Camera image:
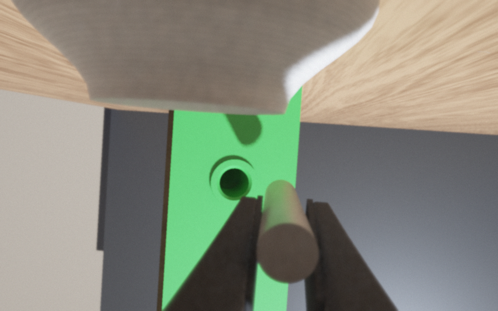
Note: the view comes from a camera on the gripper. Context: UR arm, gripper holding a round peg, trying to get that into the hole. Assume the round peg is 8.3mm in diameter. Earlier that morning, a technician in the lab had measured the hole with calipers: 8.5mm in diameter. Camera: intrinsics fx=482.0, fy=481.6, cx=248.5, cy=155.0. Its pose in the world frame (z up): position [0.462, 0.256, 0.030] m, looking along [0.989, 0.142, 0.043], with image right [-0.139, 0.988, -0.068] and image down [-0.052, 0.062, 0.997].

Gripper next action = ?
Tilt the round peg's tail end 11 degrees right, pivoting on its tip. Move the round peg 10.8 mm left and 2.0 mm up in the image. Then slide it straight in.
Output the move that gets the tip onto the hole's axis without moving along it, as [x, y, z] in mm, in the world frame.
[0.0, -10.9, -1.2]
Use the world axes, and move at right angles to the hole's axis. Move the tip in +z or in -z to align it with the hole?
-z
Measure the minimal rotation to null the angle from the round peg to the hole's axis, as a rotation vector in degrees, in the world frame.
[0, 0, -11]
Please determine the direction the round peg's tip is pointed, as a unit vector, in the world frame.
[0.98, 0.19, 0.00]
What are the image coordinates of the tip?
[280, 195]
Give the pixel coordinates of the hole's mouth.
[234, 183]
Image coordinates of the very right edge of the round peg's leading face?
[296, 195]
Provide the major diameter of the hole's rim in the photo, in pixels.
30 px
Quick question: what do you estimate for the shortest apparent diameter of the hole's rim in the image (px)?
29 px
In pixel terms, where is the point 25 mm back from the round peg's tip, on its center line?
[282, 209]
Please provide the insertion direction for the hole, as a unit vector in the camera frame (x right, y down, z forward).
[-0.14, -0.05, 0.99]
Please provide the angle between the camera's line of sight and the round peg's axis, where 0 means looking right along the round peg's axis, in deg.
7 degrees
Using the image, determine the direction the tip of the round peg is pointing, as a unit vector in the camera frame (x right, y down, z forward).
[0.05, -0.04, 1.00]
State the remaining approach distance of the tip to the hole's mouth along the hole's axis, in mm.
Unclear when looking along the axis: roughly 1 to 16 mm. A look from the side would settle it.
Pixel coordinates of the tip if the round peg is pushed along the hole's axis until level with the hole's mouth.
[271, 189]
